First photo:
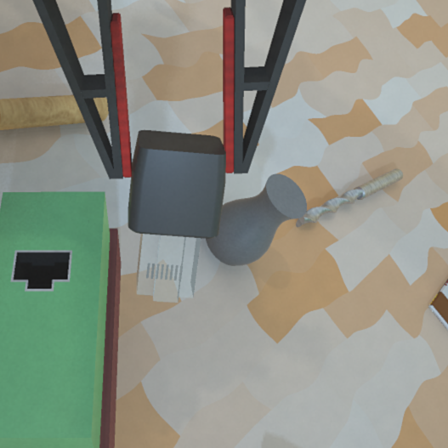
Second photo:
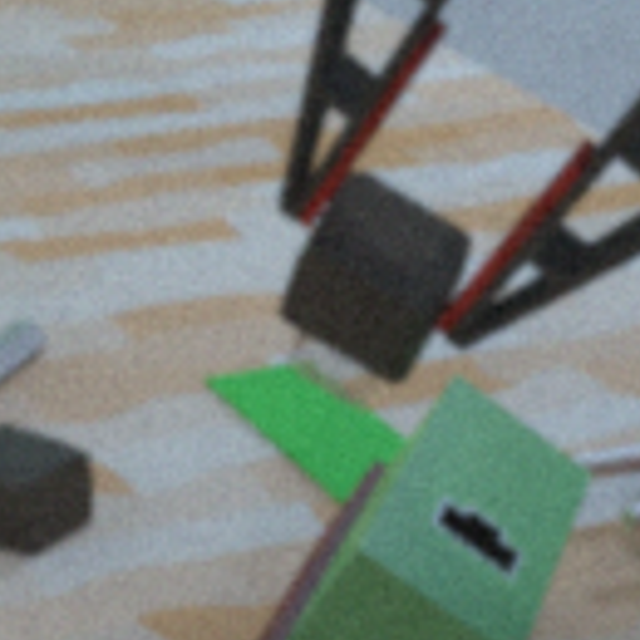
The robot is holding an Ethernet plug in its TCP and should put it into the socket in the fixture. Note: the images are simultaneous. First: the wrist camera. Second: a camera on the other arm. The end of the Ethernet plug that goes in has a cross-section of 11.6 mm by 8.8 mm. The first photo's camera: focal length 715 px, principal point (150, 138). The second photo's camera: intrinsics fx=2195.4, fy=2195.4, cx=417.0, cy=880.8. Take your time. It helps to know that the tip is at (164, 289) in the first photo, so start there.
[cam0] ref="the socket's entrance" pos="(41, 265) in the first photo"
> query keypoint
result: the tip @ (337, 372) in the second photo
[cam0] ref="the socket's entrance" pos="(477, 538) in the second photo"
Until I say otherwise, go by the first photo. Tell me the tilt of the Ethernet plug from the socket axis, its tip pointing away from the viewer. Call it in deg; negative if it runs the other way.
-33

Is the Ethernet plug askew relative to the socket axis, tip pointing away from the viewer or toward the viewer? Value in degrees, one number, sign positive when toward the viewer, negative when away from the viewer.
33

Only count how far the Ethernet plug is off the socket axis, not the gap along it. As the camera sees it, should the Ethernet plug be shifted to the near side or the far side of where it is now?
the far side

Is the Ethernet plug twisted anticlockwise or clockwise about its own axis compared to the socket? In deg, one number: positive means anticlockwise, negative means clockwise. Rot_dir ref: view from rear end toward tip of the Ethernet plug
1

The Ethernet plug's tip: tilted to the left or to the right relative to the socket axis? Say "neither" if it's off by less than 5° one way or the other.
left

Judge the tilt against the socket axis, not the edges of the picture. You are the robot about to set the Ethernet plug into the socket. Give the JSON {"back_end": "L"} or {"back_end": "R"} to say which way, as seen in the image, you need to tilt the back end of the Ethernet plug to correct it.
{"back_end": "L"}

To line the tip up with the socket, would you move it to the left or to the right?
left

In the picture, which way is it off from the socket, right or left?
right

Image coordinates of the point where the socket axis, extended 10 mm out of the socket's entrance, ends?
(35, 242)

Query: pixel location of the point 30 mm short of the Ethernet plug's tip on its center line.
(179, 152)

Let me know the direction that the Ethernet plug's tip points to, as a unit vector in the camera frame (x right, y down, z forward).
[-0.10, 0.95, 0.29]

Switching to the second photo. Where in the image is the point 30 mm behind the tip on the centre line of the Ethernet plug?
(387, 250)

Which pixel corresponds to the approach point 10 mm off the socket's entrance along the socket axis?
(521, 482)

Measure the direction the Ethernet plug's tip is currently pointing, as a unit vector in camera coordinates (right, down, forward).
[-0.23, 0.25, 0.94]

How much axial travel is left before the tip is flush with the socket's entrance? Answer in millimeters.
3.6 mm

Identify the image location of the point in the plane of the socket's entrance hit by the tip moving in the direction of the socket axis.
(323, 393)

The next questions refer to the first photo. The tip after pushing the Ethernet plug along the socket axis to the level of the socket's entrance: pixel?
(164, 297)
